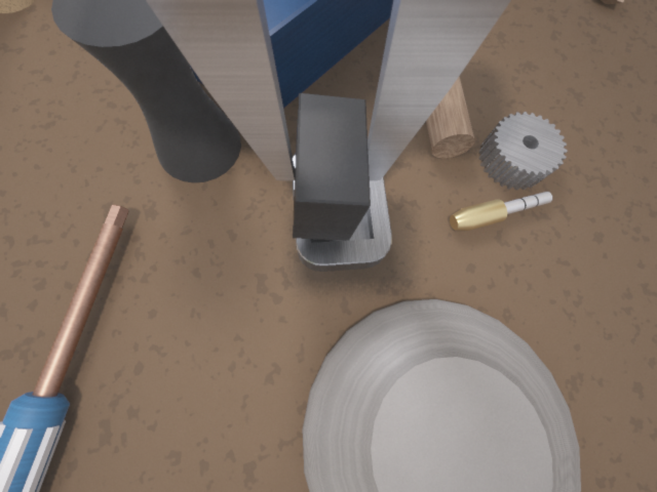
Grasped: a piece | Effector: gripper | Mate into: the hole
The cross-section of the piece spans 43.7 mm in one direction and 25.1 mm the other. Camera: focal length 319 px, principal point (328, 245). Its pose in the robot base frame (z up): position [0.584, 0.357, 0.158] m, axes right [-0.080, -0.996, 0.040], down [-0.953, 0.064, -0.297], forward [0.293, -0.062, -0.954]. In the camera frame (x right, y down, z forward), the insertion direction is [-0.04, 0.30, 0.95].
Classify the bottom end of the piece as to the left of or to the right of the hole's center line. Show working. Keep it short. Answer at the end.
Bottom at (321, 195), hole at (338, 194)
Gap along the axis ≈ 9.8 mm
Pushed straight in, it lands at (320, 204)
Its miss has a component of 16.3 px to the left
Scale that way ≈ 2.02 px/mm
Offset = 16.3 / 2.02 = 8.1 mm
=> Left
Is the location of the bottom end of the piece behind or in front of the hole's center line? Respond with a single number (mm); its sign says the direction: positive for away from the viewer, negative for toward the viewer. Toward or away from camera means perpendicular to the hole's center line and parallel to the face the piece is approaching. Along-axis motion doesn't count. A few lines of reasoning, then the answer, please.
Bottom at (321, 195), hole at (338, 194)
Gap along the axis ≈ 9.8 mm
Pushed straight in, it lands at (320, 204)
Its miss has a component of 11.5 px toward the viewer
Scale that way ≈ 1.83 px/mm
Offset = 11.5 / 1.83 = 6.3 mm
=> -6.3
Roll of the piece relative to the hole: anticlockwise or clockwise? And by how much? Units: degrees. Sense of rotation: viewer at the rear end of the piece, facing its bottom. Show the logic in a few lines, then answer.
Across its bottom, its midline runs from (295, 193) to (346, 196)
Matched to the hole, that would run from (295, 195) to (346, 194)
So it's rolled about 5° clockwise
=> Clockwise, 5°
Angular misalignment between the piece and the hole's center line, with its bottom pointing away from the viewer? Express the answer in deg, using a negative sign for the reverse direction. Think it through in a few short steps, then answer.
If it were straight, the piece would be seen about 26° from end-on
It's seen about 27° from end-on
Its rear end leans 27 - 26 = 1° away from the viewer, so its bottom points toward the viewer
=> -1
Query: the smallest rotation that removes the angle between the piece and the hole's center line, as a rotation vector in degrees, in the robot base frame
[-5, 0, 0]
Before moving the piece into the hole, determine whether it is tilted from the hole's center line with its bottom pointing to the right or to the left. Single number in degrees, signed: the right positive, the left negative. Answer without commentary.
-5
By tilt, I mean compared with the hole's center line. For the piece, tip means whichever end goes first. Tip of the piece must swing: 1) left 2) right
2
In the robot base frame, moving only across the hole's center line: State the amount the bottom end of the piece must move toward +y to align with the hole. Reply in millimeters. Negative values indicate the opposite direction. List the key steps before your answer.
Move to the right ≈ 8.1 mm, along [-0.17, -0.99, 0.00]
Move away from the viewer ≈ 6.3 mm, along [0.99, -0.17, 0.00]
y: 8.1 × -0.99 + 6.3 × -0.17 = -9.1 mm
=> -9.1
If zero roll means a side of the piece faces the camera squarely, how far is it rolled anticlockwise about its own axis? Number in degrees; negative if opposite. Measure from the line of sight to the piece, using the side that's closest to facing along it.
12
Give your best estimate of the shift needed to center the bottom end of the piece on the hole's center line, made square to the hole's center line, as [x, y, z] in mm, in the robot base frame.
[4.8, -9.0, 0.0]
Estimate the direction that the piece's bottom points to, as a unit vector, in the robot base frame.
[0.00, 0.09, -1.00]
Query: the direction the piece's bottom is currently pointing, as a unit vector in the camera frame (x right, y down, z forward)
[-0.13, 0.30, 0.94]
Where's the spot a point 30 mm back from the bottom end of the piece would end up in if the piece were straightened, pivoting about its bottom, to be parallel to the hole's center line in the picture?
(322, 159)
